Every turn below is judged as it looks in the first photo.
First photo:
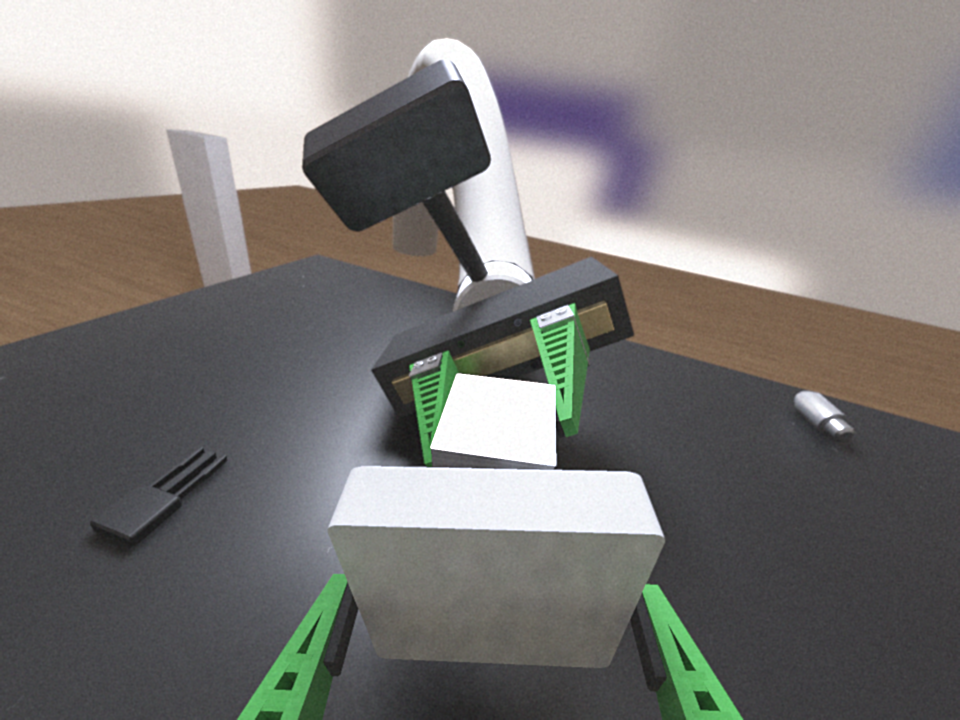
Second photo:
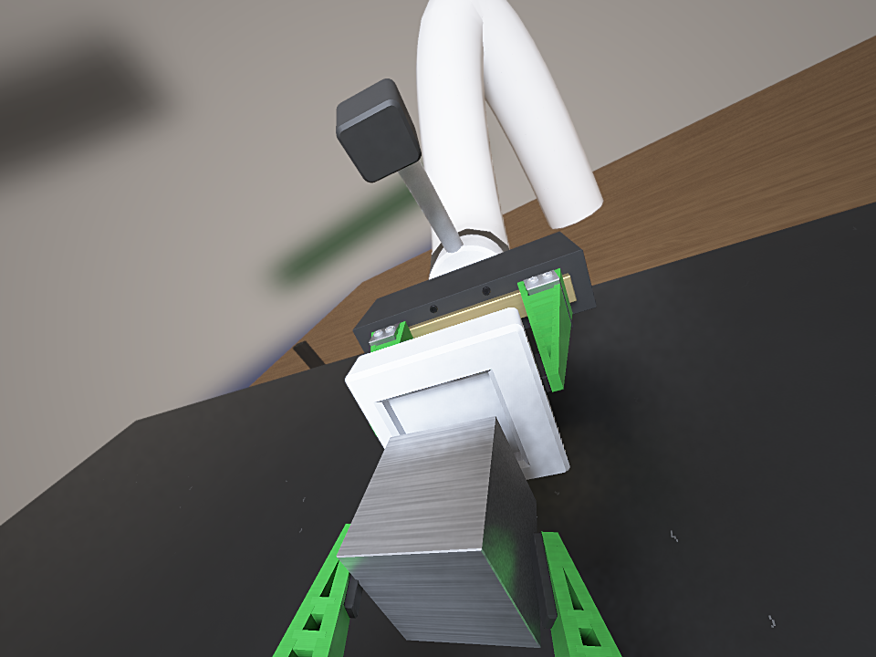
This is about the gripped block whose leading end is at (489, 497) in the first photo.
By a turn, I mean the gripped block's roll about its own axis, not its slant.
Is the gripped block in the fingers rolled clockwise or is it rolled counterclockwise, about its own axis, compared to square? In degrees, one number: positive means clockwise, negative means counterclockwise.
+25

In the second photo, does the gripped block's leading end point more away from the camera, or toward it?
Away

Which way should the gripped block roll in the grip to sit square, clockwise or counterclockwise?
Counterclockwise
